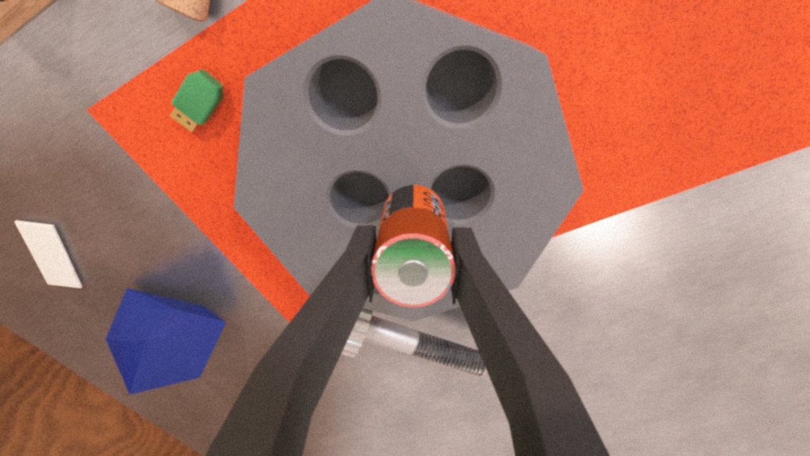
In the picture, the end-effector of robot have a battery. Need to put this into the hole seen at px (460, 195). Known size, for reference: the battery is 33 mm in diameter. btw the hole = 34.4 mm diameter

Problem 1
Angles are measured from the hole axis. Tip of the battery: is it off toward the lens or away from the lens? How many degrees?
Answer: Away from the lens, 9°

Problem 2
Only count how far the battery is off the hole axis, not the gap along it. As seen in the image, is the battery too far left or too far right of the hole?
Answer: Too far left
